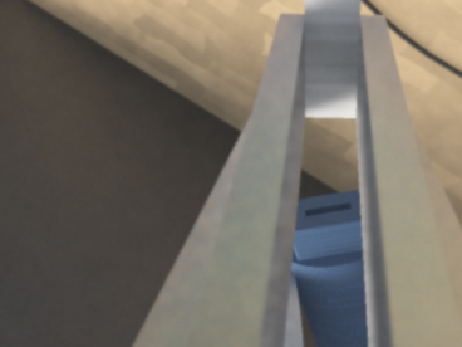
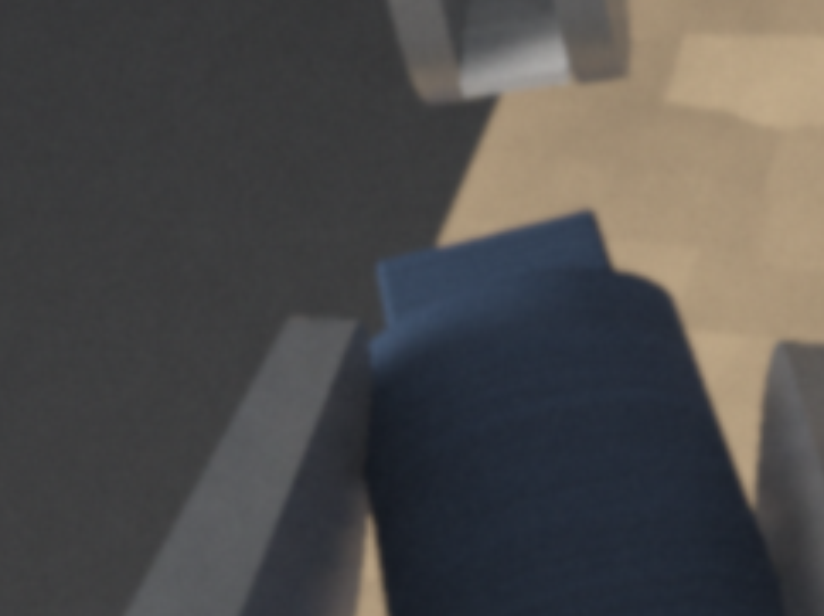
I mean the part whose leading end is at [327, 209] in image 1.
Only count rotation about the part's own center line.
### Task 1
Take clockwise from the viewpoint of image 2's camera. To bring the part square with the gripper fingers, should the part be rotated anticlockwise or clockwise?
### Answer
clockwise
